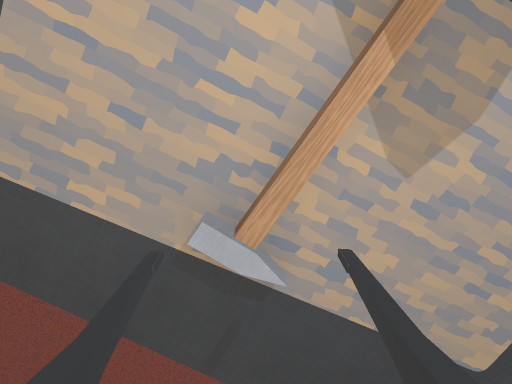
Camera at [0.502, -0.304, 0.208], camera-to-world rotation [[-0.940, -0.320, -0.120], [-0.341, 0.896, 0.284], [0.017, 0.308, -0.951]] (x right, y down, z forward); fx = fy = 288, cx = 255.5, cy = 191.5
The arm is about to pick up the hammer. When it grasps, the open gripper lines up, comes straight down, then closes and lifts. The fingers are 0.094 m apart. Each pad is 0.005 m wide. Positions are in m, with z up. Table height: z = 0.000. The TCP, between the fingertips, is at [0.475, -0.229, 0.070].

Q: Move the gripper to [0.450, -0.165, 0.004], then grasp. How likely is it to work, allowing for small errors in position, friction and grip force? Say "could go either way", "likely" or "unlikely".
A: unlikely
